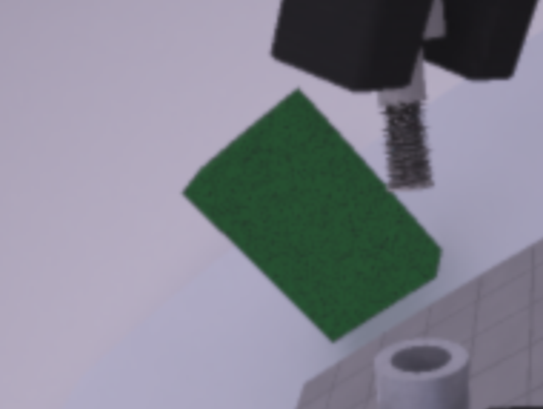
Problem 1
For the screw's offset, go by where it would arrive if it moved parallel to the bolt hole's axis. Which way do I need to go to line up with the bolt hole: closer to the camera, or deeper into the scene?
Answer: Closer to the camera.

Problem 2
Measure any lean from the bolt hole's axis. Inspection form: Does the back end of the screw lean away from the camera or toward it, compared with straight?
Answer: The back end leans 9° away from the camera.
